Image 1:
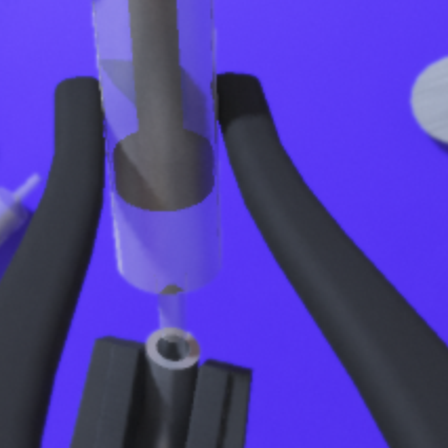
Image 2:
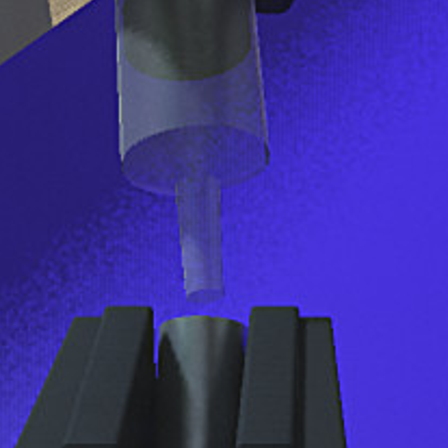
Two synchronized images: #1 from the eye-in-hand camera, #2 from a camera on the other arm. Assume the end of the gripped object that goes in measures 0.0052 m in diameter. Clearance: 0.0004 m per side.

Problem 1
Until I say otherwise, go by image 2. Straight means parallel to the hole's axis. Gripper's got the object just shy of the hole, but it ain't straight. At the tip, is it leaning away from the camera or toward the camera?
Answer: Toward
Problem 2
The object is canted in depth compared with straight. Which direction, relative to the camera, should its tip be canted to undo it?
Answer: Away from the camera
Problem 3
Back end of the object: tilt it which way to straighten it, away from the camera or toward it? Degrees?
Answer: Toward the camera, 5°
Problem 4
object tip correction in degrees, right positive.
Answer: -6
